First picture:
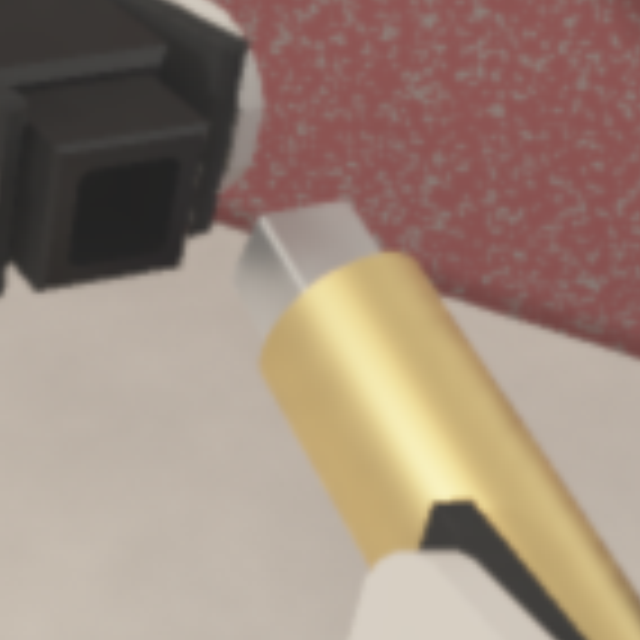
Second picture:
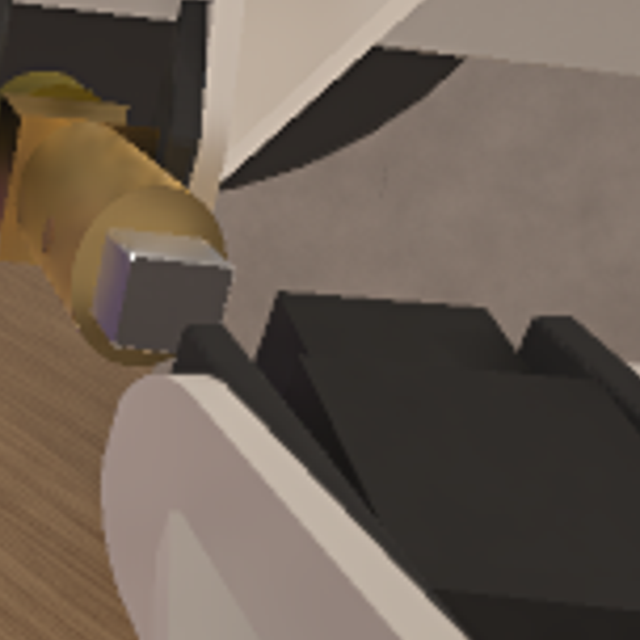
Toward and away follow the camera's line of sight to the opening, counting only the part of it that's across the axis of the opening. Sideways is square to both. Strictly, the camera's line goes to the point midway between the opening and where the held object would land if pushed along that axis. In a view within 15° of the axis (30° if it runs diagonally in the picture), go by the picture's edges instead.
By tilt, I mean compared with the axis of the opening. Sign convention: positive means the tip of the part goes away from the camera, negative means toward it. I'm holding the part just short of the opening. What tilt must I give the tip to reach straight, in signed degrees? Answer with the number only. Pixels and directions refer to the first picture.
11

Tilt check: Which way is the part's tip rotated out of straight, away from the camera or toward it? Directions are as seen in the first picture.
The tip is rotated 11° toward the camera.

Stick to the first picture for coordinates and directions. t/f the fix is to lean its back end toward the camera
true

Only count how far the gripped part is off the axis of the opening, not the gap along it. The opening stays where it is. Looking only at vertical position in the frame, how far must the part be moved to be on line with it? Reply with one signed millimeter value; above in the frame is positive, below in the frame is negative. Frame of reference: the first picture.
-5.4 mm

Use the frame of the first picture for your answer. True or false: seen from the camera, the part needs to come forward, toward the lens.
True

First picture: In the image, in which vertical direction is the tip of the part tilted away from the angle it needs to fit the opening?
Up
